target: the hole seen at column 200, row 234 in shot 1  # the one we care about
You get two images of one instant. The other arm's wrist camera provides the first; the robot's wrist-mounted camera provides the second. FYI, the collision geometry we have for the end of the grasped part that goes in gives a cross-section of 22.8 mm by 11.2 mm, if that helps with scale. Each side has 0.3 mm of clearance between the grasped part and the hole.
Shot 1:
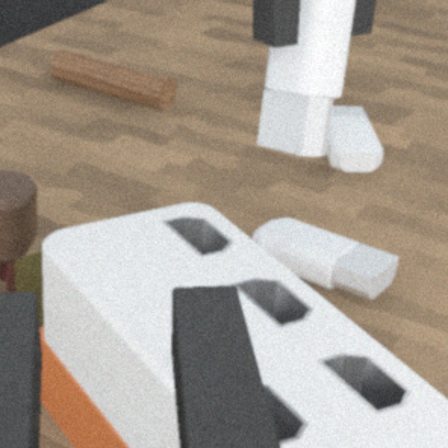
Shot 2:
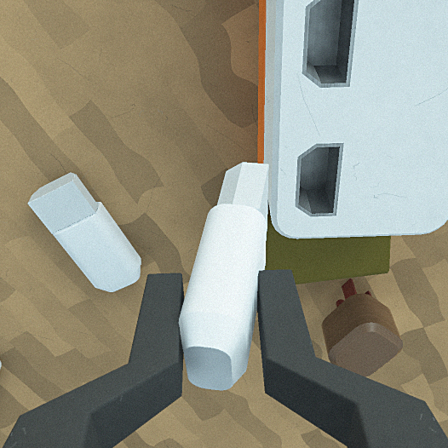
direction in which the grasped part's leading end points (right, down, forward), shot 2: [0.17, -0.78, 0.60]
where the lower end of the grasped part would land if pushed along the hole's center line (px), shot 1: (284, 234)
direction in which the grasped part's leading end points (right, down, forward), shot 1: [-0.10, 0.95, 0.29]
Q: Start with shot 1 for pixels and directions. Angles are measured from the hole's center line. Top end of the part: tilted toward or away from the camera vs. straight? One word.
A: away
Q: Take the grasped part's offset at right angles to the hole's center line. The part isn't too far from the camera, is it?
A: Yes, it is.
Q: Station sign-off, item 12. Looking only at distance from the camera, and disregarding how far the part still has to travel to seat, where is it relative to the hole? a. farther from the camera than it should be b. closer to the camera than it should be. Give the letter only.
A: a
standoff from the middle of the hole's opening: 28 mm
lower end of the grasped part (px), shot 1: (294, 151)
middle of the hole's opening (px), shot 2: (318, 181)
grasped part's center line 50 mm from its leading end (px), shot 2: (213, 346)
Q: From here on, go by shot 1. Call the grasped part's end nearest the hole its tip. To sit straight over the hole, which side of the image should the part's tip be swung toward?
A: Right
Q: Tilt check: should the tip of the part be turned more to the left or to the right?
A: right
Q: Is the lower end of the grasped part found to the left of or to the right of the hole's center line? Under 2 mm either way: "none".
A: right
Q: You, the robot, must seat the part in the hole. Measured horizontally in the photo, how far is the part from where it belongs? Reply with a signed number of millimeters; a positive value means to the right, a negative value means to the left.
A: +26 mm
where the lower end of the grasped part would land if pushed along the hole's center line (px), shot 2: (243, 152)
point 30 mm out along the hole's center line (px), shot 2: (333, 230)
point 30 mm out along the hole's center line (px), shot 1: (206, 144)
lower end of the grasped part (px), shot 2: (247, 195)
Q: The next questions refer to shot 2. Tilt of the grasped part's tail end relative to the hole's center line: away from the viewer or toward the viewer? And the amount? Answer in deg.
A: away, 11 degrees
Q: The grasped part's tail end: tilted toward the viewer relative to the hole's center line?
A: no
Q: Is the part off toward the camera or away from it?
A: toward
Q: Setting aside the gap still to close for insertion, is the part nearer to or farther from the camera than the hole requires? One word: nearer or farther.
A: nearer
